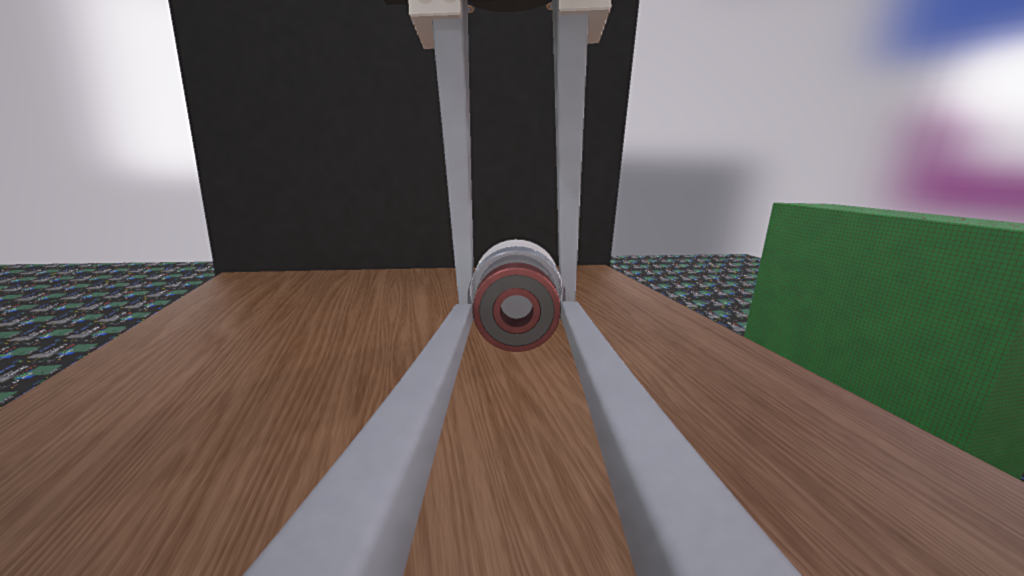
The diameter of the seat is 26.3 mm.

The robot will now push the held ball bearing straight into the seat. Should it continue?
Yes. It's lined up and straight, so push it straight in.

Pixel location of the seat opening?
[516, 299]

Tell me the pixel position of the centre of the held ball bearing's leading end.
[516, 303]

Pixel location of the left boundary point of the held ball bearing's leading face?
[475, 303]

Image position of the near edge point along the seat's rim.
[516, 259]

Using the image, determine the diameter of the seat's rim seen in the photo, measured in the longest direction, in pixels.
82 px

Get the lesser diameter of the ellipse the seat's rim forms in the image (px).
78 px

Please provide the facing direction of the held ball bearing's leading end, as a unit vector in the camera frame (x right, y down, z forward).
[0.01, -0.26, 0.97]

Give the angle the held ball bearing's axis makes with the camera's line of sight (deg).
17.1°

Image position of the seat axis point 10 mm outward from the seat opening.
[516, 309]

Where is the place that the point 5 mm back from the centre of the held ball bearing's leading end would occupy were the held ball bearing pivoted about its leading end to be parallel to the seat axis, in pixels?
[516, 308]

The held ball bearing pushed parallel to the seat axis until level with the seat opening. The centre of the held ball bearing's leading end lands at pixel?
[516, 299]
